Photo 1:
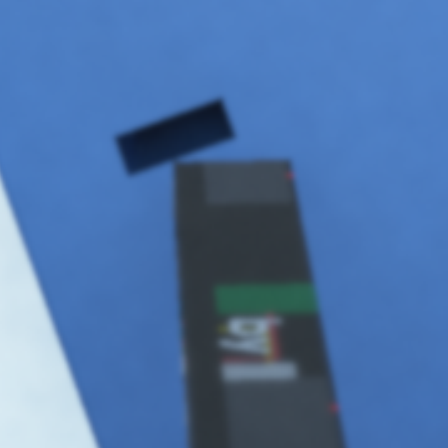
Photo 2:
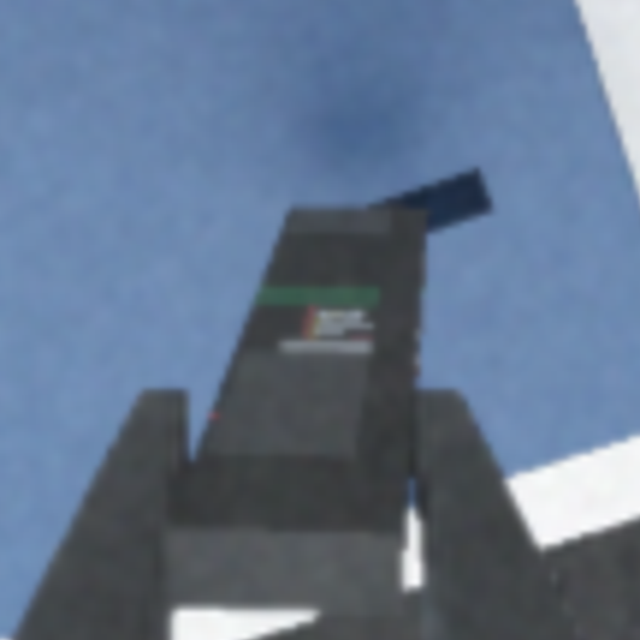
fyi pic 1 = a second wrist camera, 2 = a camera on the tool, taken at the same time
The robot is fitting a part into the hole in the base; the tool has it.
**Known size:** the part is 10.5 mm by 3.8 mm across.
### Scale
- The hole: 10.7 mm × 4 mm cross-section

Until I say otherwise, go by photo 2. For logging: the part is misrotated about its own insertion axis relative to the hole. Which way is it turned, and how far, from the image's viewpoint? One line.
clockwise 20 degrees
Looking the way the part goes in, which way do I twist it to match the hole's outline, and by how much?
Counterclockwise, 20°
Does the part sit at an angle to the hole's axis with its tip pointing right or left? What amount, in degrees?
Right, 3°
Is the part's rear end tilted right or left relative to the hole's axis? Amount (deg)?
Left, 3°
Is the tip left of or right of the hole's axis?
Left
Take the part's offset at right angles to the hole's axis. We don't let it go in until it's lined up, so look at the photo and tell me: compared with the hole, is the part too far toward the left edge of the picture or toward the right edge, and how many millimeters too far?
Toward the left edge, 5.2 mm
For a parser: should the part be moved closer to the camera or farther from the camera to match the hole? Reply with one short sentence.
It should be moved farther from the camera.
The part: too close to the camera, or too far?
Too close
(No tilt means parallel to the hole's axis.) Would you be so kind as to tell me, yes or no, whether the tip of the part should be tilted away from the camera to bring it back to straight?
No
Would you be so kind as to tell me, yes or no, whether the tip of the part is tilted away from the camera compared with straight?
Yes
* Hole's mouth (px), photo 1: (175, 137)
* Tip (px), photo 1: (231, 180)
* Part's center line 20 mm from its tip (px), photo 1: (243, 276)
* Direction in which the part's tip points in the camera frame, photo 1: [-0.07, -0.18, 0.98]
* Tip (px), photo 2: (358, 231)
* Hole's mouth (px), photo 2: (423, 210)
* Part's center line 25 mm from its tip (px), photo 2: (340, 312)
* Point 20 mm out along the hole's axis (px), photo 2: (437, 315)
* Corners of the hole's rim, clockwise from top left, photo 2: (352, 209), (479, 166), (495, 211), (368, 253)
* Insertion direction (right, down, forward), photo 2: [0.00, -0.37, 0.93]
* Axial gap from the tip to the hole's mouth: 9.3 mm
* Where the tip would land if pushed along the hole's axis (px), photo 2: (356, 186)
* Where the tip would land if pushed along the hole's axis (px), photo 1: (233, 159)
